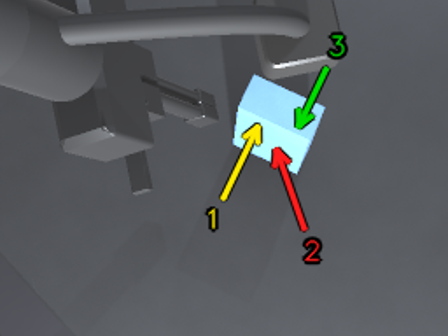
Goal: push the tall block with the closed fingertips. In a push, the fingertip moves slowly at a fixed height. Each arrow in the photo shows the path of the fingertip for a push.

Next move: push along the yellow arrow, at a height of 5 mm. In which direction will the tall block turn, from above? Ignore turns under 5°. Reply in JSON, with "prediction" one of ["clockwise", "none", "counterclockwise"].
{"prediction": "clockwise"}
